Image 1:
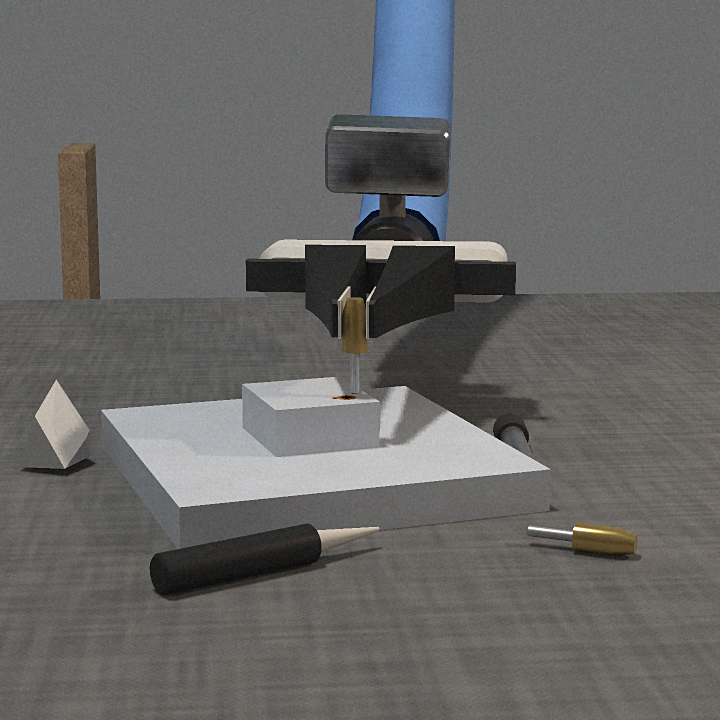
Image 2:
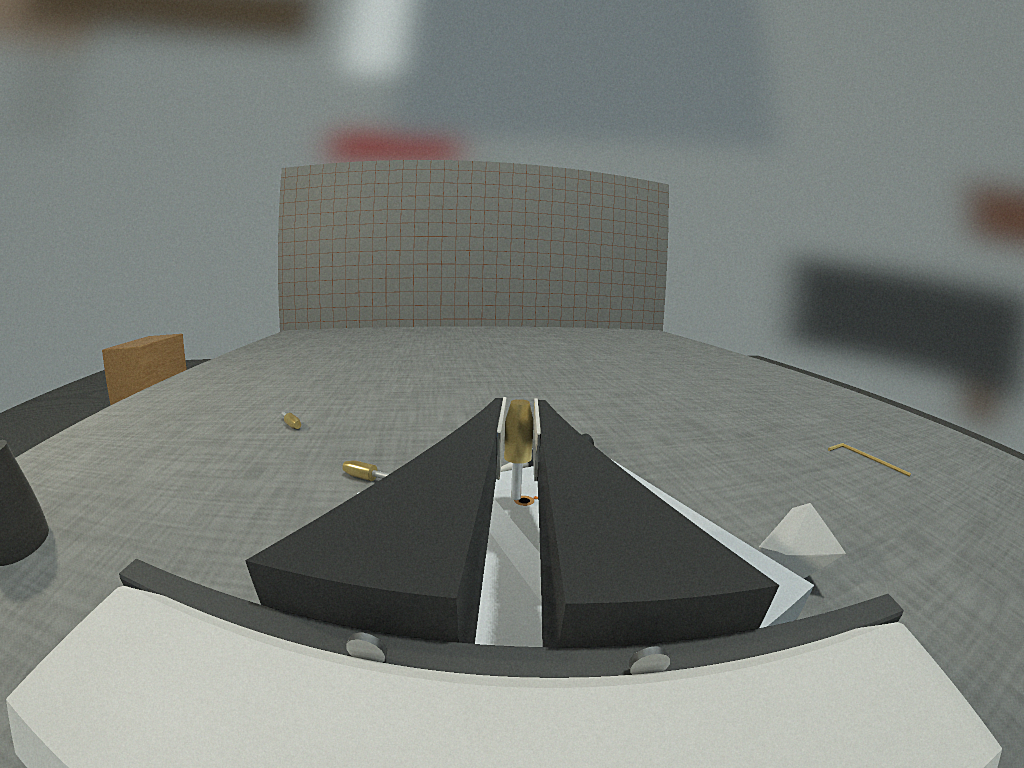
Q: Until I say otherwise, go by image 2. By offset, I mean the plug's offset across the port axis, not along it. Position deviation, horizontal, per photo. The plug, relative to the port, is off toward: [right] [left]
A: Left
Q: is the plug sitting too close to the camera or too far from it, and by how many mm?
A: too close to the camera, 1.3 mm
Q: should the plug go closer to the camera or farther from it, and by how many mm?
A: farther from the camera, 1.3 mm
